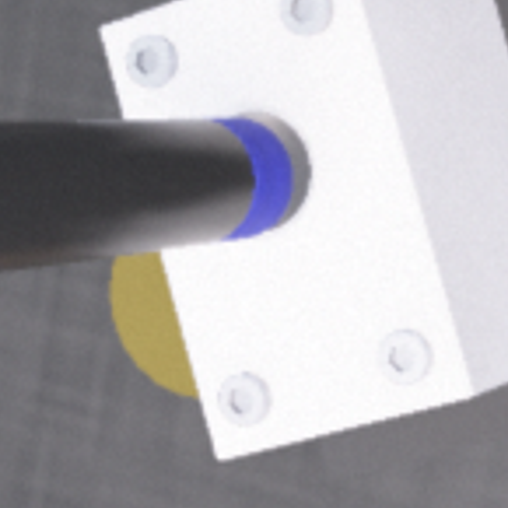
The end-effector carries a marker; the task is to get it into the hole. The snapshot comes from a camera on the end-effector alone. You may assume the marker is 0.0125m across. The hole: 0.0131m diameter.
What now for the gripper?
Move the marker 0.003 m farther from the camera. Then guide it straight in.
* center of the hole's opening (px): (250, 172)
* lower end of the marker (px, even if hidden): (239, 178)
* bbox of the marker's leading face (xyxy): [193, 127, 287, 229]
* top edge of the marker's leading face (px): (234, 127)
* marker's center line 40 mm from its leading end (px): (55, 192)
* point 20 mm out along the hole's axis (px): (169, 181)
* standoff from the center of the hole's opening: 0.011 m
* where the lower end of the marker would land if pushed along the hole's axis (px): (280, 173)
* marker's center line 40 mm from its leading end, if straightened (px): (52, 199)
